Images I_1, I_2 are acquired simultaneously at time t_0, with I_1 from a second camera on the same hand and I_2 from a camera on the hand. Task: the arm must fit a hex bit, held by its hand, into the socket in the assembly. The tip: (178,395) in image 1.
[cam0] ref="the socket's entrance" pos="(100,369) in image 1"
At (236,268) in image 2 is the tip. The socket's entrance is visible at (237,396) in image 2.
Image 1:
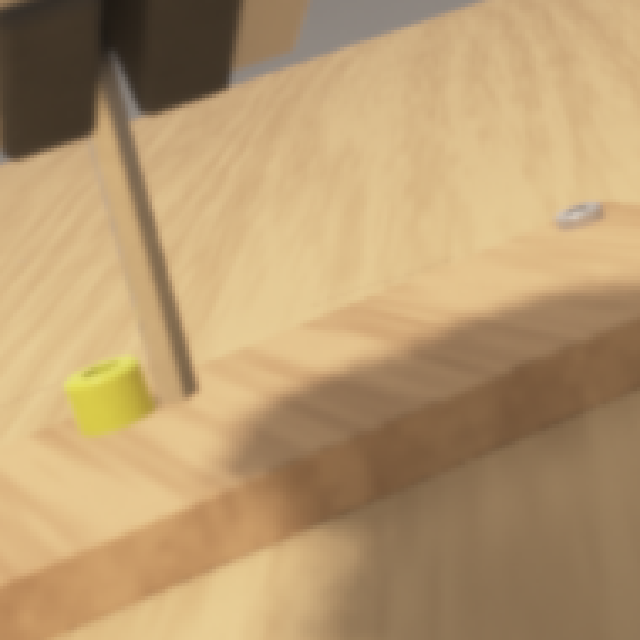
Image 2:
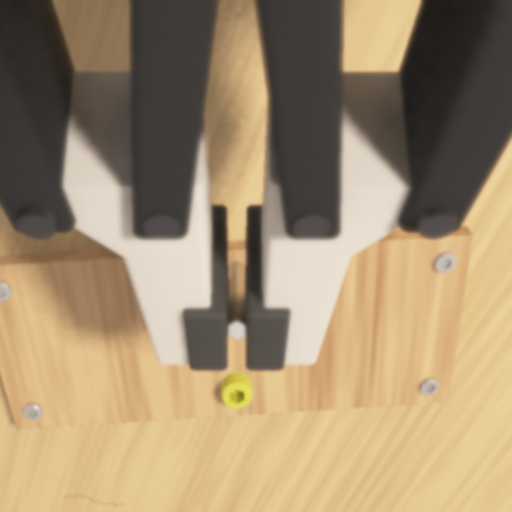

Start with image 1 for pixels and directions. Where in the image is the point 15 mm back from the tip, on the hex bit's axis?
(128,207)

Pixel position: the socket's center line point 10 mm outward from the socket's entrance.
(62,265)

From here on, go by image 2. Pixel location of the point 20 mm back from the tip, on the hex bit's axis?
(236,291)

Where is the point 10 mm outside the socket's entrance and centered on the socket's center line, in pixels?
(238,421)

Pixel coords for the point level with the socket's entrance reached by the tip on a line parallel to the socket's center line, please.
(236,262)

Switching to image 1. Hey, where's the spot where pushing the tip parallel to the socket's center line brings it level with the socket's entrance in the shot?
(190,429)

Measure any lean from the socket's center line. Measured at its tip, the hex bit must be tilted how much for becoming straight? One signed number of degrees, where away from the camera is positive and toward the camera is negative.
-12°

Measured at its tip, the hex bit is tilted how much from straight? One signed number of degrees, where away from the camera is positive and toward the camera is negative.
+12°

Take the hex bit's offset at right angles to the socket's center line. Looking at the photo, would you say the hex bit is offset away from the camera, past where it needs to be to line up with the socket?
No

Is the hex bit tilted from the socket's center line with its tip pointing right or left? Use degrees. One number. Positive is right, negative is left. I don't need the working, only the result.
-4

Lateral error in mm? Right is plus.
5.3 mm

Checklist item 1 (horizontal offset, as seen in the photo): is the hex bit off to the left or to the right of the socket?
Right
